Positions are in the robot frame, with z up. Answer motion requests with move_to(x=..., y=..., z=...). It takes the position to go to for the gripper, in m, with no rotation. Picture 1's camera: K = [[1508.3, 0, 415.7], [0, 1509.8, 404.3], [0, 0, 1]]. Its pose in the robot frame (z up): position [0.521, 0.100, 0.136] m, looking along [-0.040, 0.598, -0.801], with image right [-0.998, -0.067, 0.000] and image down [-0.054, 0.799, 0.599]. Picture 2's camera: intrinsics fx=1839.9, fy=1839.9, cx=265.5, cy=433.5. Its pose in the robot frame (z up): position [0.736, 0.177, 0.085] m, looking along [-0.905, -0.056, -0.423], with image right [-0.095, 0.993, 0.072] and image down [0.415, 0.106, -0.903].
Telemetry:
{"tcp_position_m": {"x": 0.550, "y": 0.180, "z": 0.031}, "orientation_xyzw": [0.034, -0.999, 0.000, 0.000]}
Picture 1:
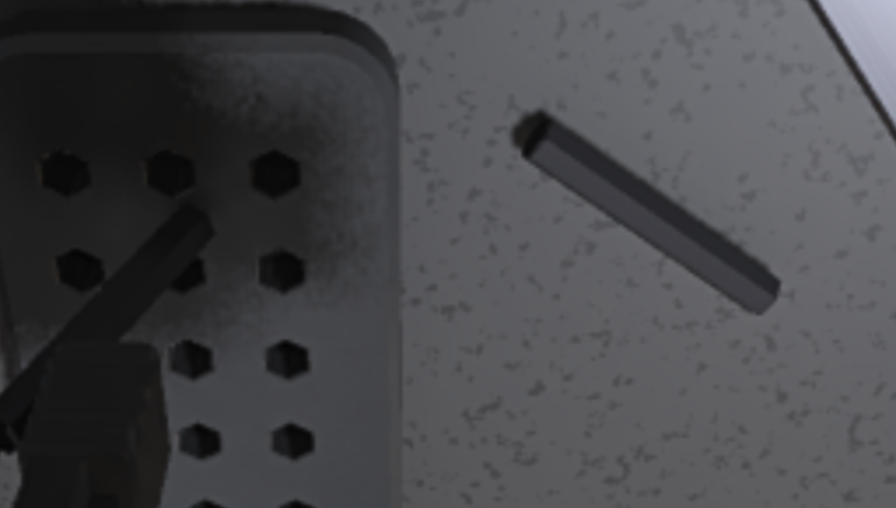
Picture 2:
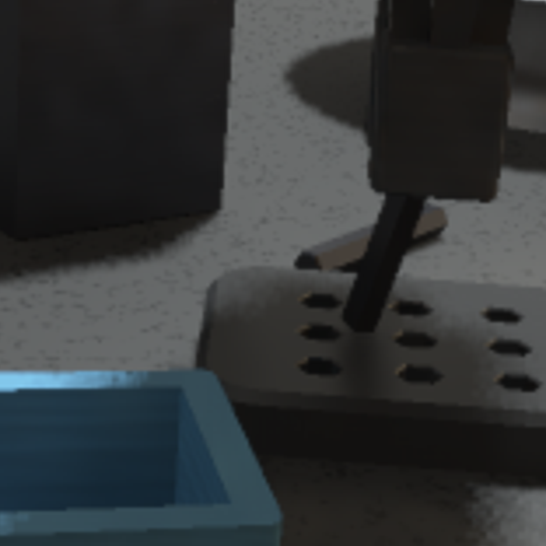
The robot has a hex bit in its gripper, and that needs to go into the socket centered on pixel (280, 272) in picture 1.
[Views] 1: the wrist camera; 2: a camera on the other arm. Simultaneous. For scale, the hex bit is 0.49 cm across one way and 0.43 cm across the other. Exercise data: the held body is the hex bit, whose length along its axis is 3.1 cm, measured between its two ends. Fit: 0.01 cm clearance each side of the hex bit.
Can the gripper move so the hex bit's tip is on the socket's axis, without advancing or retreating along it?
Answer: move_to(x=0.542, y=0.186, z=0.031)

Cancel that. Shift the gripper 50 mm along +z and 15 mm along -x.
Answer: move_to(x=0.535, y=0.180, z=0.081)

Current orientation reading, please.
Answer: [0.034, -0.999, 0.000, 0.000]
